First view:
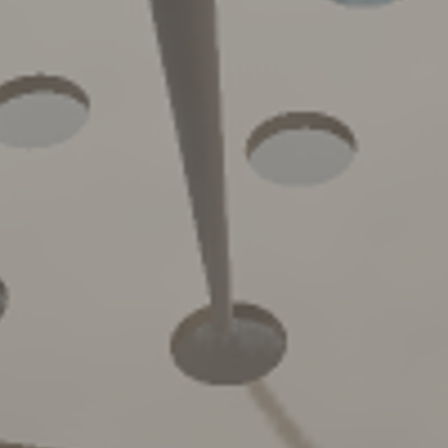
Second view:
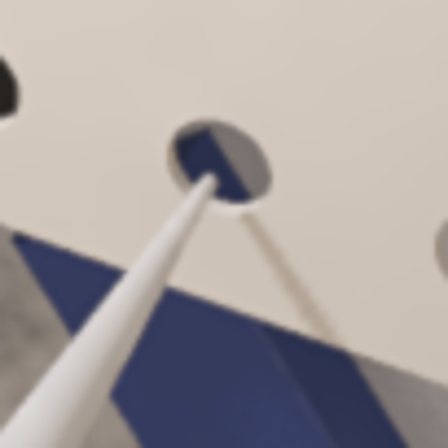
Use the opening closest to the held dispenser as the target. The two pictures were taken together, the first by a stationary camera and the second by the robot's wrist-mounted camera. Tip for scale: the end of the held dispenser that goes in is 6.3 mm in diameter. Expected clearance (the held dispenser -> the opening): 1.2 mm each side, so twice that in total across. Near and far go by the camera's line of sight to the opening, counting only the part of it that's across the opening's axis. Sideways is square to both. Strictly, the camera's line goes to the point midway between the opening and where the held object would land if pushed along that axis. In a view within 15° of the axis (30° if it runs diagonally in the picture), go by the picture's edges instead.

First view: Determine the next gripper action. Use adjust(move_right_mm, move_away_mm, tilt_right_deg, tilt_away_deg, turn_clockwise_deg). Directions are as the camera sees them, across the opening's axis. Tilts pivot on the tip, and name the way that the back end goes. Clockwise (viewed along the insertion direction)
adjust(0.2, 0.3, 0, 0, 0)

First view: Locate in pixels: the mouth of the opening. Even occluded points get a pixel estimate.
(228, 343)

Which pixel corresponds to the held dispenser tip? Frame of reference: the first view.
(224, 328)

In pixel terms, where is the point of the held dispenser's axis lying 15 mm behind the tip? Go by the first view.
(205, 174)

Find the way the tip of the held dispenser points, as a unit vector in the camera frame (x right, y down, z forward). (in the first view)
[0.00, 0.59, 0.81]

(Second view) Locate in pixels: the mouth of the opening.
(218, 167)

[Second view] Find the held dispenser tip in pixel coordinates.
(210, 182)

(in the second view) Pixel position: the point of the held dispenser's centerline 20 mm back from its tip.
(121, 318)

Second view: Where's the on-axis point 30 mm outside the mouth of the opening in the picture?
(81, 380)

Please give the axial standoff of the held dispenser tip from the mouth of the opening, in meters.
0.0018

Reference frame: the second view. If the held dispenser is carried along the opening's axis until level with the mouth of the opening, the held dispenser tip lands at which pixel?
(217, 170)

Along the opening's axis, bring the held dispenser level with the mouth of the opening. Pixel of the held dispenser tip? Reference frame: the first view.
(226, 346)
